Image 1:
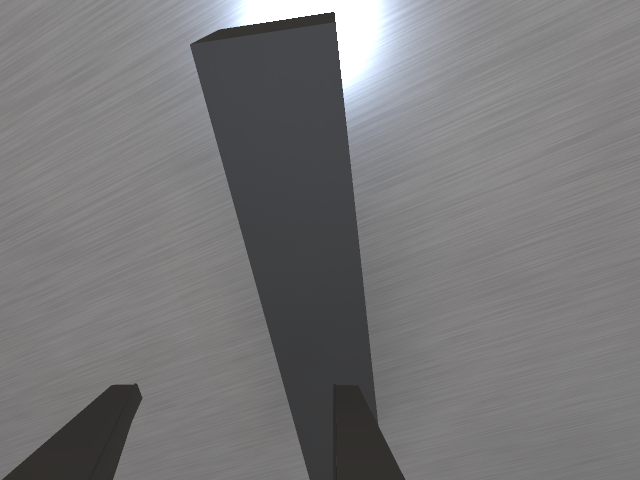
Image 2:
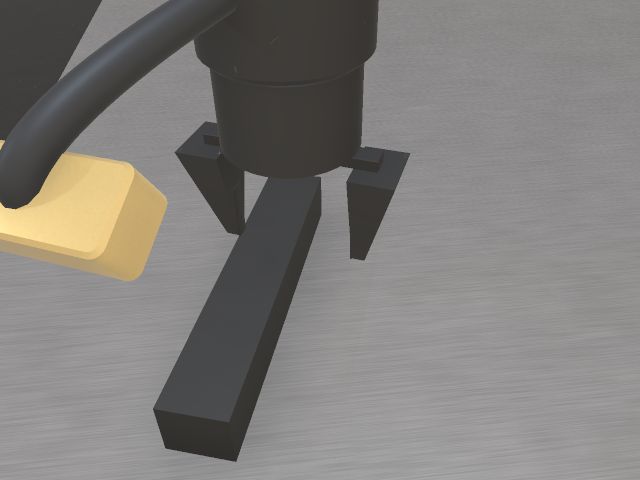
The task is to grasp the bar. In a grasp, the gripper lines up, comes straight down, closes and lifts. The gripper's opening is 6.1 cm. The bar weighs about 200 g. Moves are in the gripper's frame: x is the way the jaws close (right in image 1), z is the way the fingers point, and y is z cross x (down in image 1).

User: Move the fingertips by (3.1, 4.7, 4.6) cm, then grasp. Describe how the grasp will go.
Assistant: It's held firmly, and lifts cleanly.
